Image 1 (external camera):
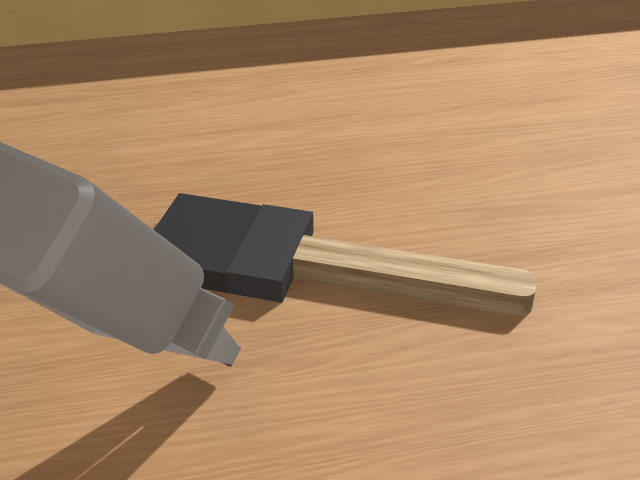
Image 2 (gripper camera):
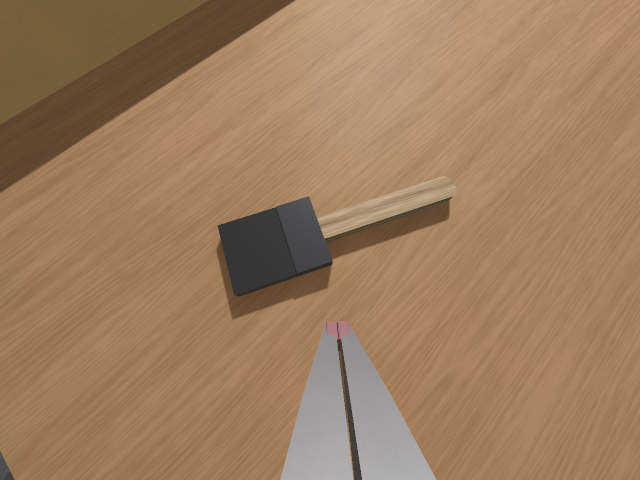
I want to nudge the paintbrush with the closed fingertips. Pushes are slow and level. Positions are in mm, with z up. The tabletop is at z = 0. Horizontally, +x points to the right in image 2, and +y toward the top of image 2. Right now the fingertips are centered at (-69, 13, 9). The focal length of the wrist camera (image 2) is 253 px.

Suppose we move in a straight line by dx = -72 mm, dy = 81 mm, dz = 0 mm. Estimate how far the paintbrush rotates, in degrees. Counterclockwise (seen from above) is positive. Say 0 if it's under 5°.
-32

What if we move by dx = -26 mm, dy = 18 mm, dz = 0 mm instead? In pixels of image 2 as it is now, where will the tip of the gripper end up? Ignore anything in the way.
(298, 299)

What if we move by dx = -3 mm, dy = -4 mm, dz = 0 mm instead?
(331, 333)

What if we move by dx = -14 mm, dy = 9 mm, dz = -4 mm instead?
(316, 312)

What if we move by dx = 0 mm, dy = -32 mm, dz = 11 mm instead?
(339, 386)

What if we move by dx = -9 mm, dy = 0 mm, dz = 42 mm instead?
(324, 329)
